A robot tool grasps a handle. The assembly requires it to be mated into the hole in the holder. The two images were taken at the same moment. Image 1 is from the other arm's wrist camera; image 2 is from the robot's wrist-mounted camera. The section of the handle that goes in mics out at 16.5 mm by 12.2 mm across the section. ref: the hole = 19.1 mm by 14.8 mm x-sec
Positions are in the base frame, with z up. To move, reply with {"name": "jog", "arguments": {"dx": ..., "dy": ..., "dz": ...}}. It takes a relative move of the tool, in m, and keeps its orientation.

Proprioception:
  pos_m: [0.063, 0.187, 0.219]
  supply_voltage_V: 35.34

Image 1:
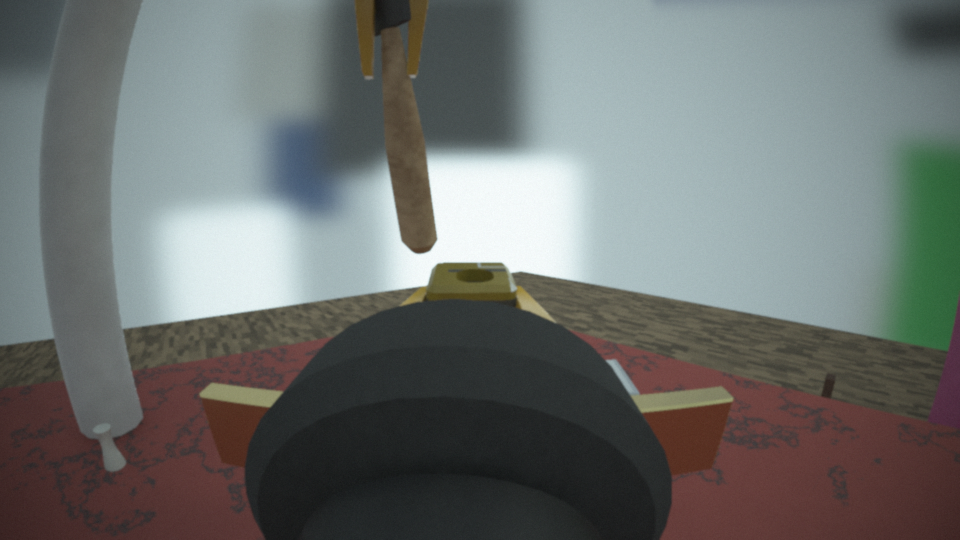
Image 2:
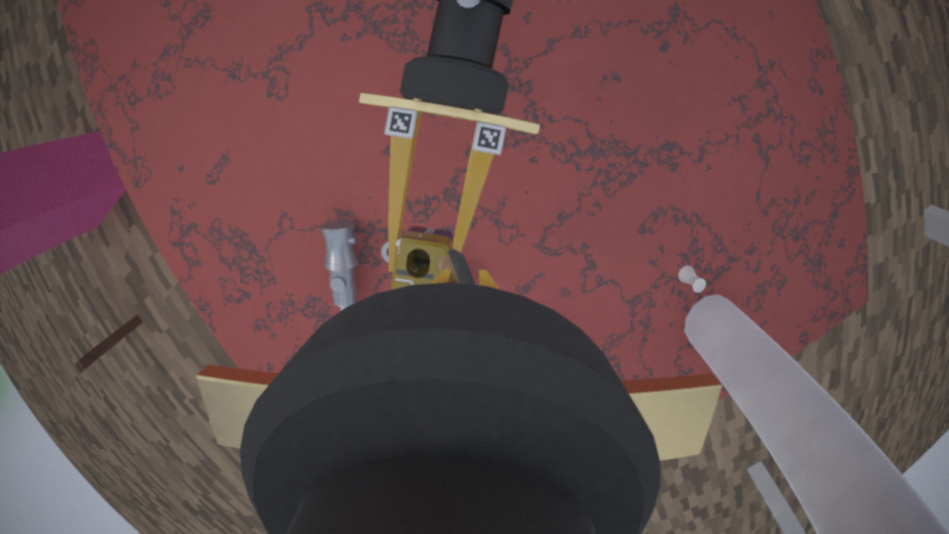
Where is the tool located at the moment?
[0.063, 0.187, 0.219]
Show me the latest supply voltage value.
35.34 V
